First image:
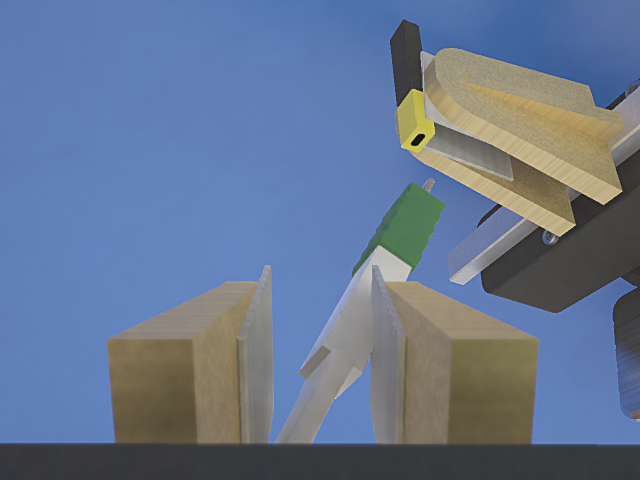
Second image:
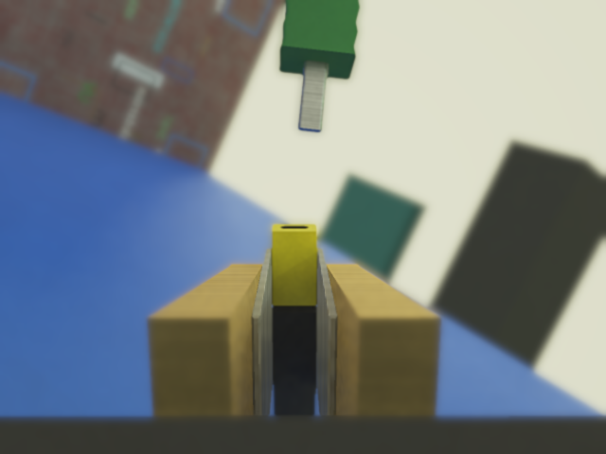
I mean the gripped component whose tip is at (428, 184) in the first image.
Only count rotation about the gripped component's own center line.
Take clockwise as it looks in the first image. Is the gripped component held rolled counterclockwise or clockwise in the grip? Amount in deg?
Clockwise, 27 degrees
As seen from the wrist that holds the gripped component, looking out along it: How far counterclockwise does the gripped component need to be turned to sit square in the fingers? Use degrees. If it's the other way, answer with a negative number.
27
